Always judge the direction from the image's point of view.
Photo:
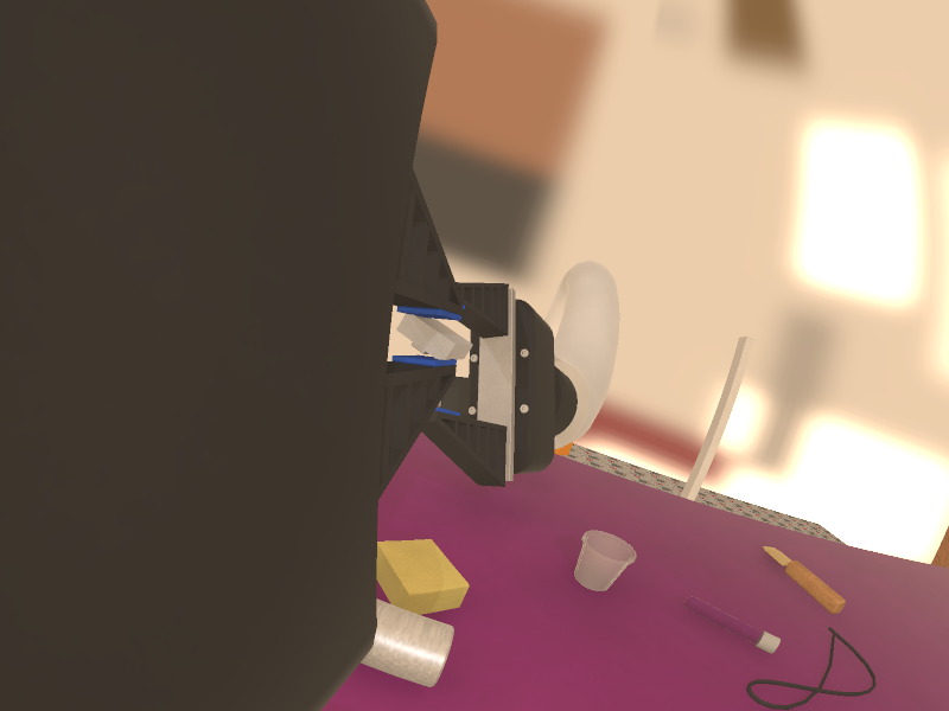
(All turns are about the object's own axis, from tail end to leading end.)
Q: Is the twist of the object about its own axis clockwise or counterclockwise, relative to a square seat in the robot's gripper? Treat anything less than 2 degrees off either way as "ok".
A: Clockwise
